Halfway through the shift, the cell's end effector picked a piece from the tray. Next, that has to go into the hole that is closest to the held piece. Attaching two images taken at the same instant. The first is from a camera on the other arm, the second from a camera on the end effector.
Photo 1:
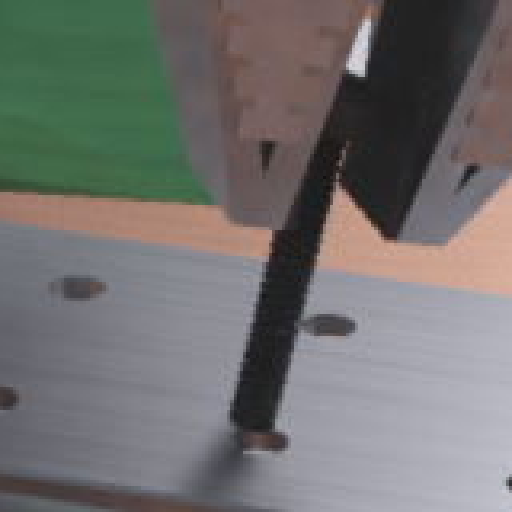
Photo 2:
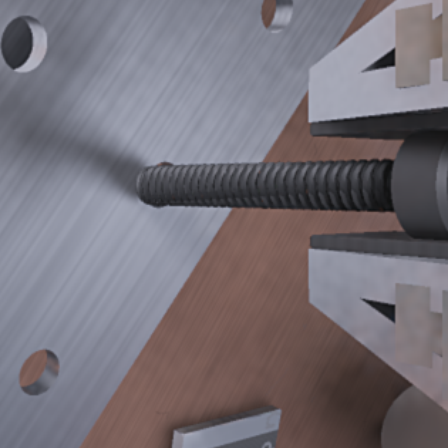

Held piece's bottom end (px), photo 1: (251, 423)
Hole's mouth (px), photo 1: (259, 441)
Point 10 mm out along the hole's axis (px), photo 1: (262, 325)
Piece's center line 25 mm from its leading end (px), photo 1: (324, 127)
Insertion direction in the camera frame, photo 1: [-0.06, 0.83, 0.55]
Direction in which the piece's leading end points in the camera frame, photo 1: [-0.25, 0.84, 0.48]
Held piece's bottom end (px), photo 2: (148, 185)
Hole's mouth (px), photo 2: (162, 185)
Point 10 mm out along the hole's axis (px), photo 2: (244, 207)
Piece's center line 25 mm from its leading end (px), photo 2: (415, 185)
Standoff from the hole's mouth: 0.5 mm
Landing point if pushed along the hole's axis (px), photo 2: (145, 184)
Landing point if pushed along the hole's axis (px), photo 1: (250, 428)
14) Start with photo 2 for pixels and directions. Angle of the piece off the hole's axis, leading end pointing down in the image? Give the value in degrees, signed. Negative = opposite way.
12
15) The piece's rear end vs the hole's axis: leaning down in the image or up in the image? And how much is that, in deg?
Up, 12°
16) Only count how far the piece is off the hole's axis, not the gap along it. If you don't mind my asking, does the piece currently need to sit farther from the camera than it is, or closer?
farther
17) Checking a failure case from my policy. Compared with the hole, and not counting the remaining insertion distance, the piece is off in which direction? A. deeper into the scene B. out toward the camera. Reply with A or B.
B
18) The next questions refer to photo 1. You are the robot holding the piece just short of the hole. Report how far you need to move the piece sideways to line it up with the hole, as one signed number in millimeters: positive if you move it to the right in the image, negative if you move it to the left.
+0.7 mm
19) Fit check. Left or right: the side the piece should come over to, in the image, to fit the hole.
Right
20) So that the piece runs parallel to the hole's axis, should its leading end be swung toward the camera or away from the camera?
Away
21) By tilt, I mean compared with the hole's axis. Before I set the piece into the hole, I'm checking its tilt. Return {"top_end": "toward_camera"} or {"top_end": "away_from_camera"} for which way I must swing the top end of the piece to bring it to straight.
{"top_end": "toward_camera"}
